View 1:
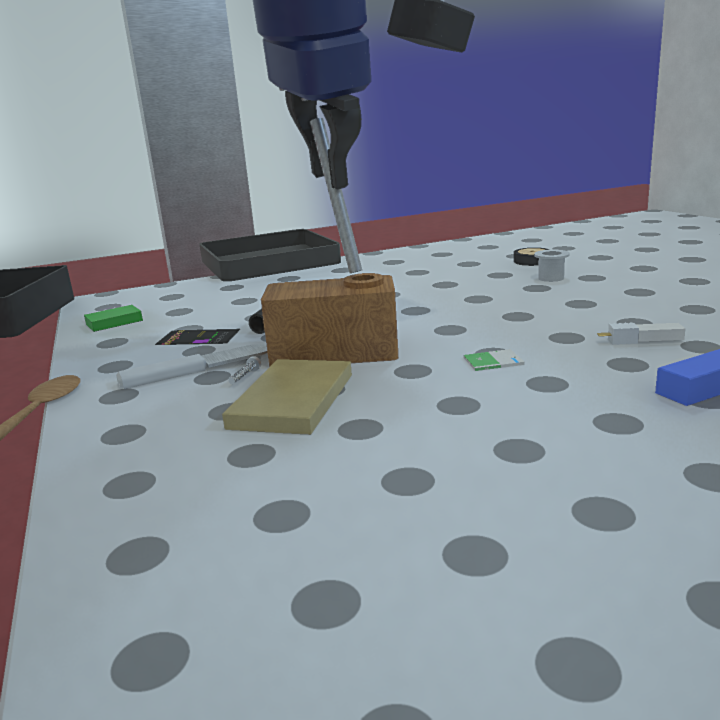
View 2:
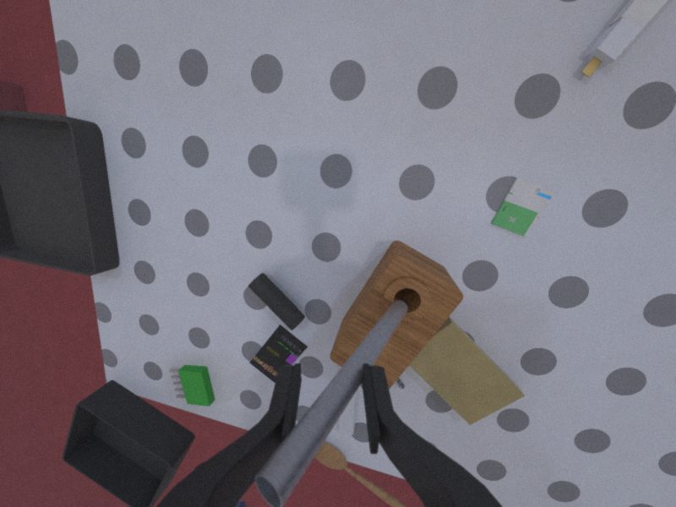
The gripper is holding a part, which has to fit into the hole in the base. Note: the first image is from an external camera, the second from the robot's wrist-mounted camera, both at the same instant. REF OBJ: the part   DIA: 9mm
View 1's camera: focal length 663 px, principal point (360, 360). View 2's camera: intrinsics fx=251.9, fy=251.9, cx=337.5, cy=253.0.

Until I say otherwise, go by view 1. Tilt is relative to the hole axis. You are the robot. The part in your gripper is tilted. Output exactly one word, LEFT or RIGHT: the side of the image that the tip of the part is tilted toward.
RIGHT

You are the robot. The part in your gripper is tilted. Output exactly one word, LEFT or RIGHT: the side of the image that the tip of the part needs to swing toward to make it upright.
LEFT

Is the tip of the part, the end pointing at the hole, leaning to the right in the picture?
Yes

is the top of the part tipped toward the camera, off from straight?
no

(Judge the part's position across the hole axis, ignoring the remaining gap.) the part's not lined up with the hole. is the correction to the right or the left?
to the right

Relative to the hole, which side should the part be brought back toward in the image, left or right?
Right

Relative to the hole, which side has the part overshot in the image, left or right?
Left

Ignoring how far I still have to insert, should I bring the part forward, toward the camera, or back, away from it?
I should bring it forward.

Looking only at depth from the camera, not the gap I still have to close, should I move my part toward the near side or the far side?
Toward the near side.
